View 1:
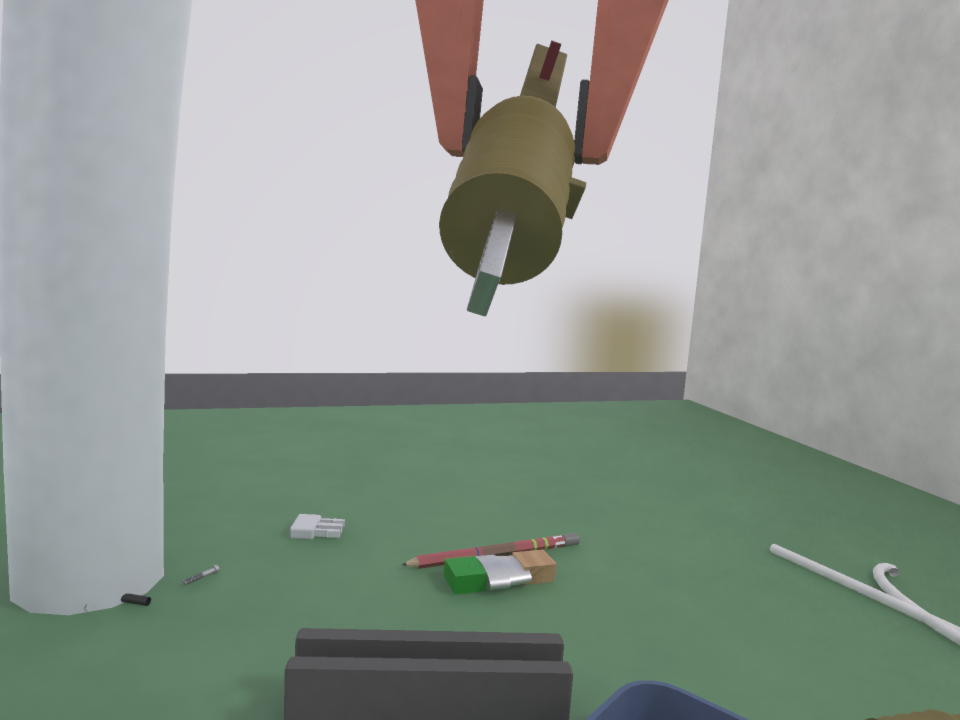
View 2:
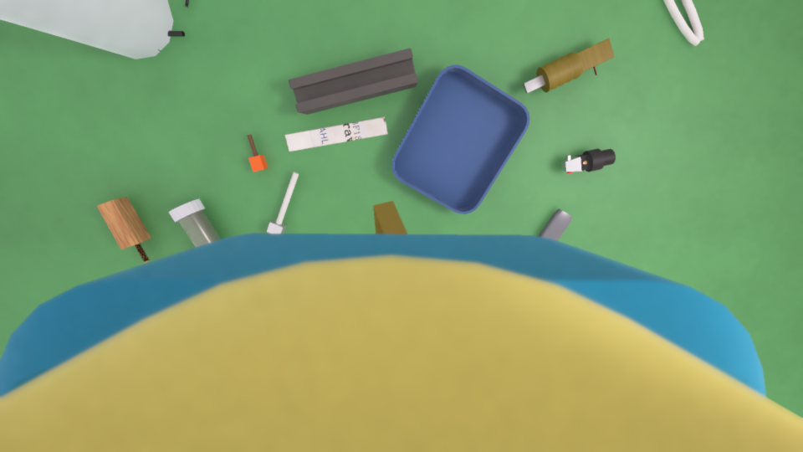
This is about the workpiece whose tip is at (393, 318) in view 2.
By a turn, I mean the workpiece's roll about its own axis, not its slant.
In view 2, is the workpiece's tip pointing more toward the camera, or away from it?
Away
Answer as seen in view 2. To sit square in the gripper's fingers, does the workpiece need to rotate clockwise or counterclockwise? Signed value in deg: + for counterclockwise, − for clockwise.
-18
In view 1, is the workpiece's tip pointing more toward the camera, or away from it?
Toward
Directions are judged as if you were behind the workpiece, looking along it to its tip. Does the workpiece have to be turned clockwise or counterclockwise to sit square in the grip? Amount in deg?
Clockwise, 18°
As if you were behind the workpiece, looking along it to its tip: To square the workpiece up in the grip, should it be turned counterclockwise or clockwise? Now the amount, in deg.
Clockwise, 18°
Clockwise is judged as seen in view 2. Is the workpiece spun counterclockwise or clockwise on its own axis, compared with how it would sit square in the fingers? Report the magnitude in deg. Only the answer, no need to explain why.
Counterclockwise, 18°
